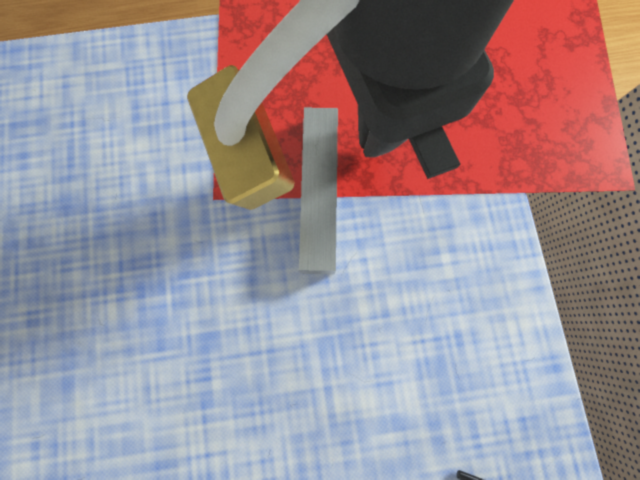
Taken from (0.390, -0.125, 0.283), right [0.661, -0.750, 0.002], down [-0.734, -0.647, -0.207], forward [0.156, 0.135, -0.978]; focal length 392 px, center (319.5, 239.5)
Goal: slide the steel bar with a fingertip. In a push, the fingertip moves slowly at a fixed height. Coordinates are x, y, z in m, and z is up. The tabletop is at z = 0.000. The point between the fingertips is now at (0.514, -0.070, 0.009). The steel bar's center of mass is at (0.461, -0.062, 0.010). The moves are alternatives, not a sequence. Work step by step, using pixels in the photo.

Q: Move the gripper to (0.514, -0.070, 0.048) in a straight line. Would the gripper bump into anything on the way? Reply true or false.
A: Path of the gripper's tip: (372, 146) to (380, 121)
Height above the table: 0.009 m to 0.048 m
Nothing is in the way.
Answer: false

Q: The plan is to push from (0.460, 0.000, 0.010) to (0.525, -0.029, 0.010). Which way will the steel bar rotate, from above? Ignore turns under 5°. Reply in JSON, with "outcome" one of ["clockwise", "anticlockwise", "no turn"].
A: Center of mass: (319, 190)
Path: (256, 139) to (341, 104)
Looking along the push, its line passes 0.056 m left of the center of mass.
Pushing on the left turns it clockwise.
Answer: {"outcome": "clockwise"}

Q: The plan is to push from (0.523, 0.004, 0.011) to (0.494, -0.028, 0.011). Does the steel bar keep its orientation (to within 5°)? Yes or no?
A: Center of mass: (319, 190)
Path: (307, 79) to (312, 130)
The line of the push goes through the center of mass.
That leaves almost no lever to turn it.
Answer: Yes

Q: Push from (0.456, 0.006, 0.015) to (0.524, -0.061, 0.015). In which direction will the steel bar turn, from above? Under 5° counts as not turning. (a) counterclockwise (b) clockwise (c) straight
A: Center of mass: (319, 190)
Path: (245, 135) to (373, 126)
Looking along the push, its line passes 0.045 m left of the center of mass.
Pushing on the left turns it clockwise.
Answer: b

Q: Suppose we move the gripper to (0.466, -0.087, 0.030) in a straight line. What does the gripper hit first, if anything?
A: Path of the gripper's tip: (372, 146) to (351, 198)
Height above the table: 0.009 m to 0.030 m
Nothing is in the way.
Answer: Nothing

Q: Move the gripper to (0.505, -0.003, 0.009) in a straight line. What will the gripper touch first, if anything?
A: Path of the gripper's tip: (372, 146) to (298, 101)
Height above the table: 0.009 m to 0.009 m
After 0.018 m, a finger hits the steel bar at (337, 120).
Answer: The steel bar
